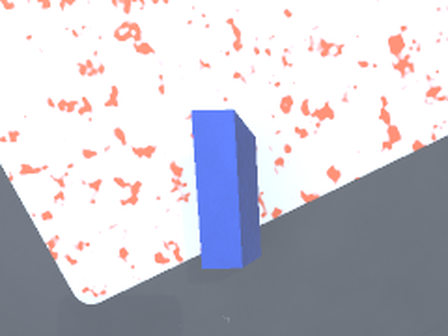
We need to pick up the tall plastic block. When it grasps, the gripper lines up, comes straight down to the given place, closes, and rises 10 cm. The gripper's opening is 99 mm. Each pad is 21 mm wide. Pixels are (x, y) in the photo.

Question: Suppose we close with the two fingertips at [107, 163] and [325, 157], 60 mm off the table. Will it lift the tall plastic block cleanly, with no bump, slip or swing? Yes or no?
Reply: Yes
